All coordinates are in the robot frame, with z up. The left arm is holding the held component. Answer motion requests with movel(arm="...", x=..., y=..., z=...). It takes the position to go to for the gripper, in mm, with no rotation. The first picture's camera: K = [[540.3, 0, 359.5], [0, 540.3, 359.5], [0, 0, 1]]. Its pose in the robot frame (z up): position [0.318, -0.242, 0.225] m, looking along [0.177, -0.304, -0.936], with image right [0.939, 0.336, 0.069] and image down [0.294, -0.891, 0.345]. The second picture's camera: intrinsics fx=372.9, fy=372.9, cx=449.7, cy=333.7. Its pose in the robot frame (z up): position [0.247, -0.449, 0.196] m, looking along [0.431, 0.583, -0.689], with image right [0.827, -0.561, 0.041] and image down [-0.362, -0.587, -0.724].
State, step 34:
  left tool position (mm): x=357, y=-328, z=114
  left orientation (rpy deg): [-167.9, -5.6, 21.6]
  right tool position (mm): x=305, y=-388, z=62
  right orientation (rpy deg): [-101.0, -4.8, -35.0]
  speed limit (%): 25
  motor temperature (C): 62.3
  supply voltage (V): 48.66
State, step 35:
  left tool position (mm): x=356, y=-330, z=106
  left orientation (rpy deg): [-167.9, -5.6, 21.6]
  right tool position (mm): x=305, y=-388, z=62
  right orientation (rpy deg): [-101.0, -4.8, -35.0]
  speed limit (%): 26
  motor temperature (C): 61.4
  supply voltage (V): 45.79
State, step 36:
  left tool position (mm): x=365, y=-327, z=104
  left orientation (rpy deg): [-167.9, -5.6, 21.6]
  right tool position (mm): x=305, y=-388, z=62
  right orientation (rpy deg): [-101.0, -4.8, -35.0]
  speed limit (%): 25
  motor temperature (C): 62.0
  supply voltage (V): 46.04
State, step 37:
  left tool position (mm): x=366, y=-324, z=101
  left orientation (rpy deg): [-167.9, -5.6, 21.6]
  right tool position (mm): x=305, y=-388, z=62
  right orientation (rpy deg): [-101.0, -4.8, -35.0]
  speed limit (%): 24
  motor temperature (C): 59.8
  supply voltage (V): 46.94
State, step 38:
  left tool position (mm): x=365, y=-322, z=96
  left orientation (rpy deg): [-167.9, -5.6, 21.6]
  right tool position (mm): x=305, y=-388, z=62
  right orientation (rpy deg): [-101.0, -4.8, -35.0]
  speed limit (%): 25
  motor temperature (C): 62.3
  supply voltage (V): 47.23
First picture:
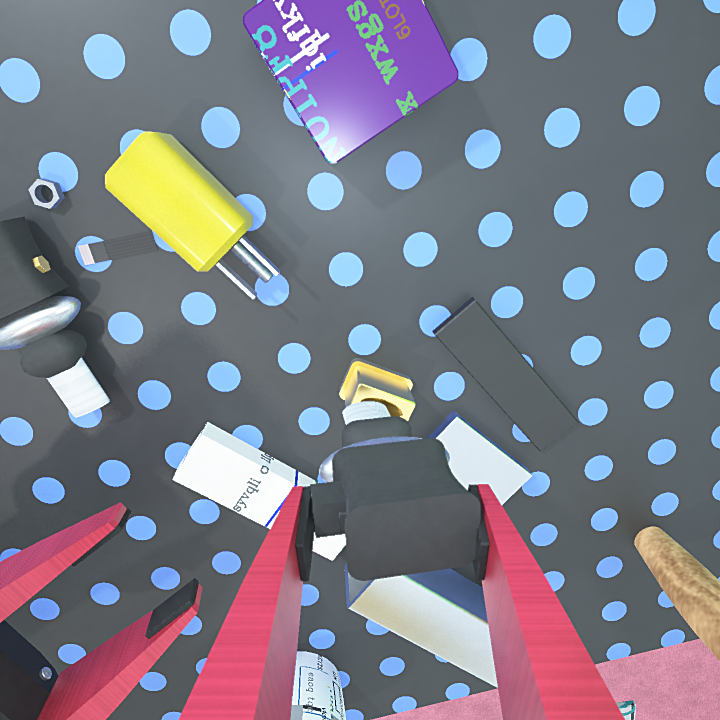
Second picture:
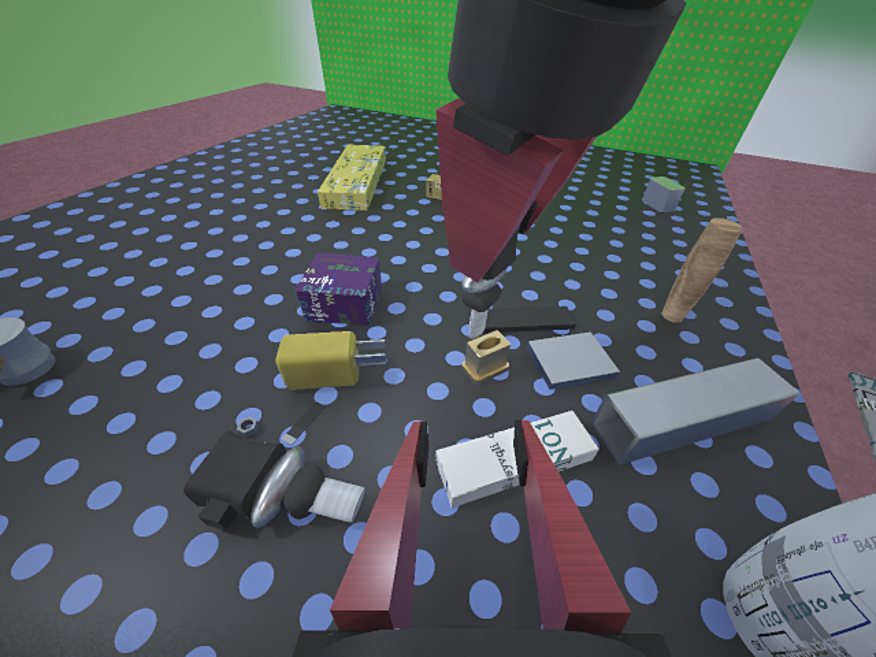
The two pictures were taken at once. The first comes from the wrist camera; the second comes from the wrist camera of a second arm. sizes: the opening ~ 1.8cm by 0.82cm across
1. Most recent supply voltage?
47.23 V
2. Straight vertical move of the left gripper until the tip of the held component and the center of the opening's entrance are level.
movel(arm="left", x=365, y=-322, z=84)
